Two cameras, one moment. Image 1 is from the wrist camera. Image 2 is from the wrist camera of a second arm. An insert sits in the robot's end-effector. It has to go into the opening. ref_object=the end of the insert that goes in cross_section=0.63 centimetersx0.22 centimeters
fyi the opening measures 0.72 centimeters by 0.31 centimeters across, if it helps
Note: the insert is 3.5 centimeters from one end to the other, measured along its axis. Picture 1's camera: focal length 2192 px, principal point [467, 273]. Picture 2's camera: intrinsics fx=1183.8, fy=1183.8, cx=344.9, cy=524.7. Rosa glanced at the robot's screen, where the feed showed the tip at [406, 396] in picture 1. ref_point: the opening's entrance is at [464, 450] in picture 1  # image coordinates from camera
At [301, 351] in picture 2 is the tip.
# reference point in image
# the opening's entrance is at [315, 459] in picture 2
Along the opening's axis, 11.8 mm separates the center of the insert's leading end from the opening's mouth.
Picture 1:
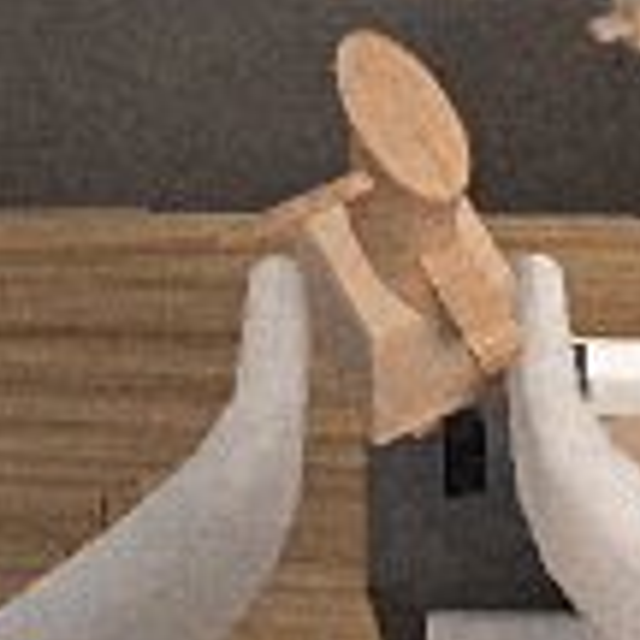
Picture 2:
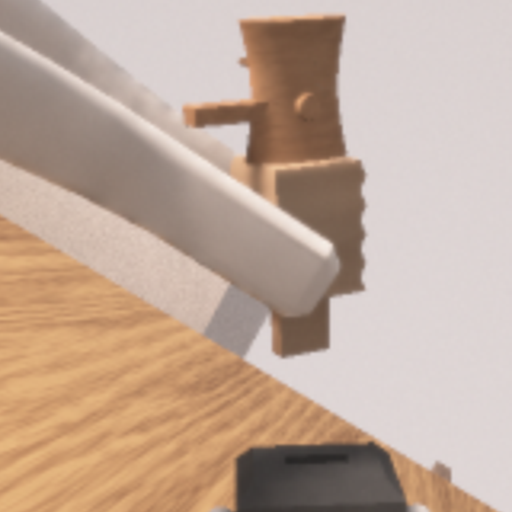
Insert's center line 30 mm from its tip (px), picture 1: [402, 158]
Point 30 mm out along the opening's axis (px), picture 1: [428, 242]
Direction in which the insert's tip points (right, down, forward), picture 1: [-0.02, 0.49, 0.87]
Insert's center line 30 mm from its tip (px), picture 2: [294, 66]
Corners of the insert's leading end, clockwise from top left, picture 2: [272, 353], [320, 343], [330, 348], [281, 358]
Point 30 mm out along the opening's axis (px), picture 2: [310, 186]
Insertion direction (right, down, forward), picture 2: [0.01, 0.93, 0.37]
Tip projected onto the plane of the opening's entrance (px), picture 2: [303, 451]
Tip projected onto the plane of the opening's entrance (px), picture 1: [422, 468]
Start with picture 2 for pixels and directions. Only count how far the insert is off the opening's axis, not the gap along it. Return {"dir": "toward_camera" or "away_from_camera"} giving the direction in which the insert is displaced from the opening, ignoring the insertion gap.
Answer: {"dir": "away_from_camera"}
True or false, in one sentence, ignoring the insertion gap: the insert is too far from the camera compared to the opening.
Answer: True, it is too far from the camera.
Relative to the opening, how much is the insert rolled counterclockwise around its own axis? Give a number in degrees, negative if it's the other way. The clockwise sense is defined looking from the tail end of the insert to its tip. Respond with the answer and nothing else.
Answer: 26.8
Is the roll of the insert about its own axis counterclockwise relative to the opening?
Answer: Yes
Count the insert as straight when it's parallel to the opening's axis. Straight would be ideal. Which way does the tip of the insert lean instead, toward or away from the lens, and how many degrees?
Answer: Away from the lens, 5.1°
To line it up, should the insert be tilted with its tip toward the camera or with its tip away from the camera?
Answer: Tilt it 5.1° with its tip toward the camera.
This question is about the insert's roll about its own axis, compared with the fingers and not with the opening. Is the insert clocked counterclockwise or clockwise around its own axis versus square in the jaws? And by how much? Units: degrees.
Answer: Counterclockwise, 26.8°
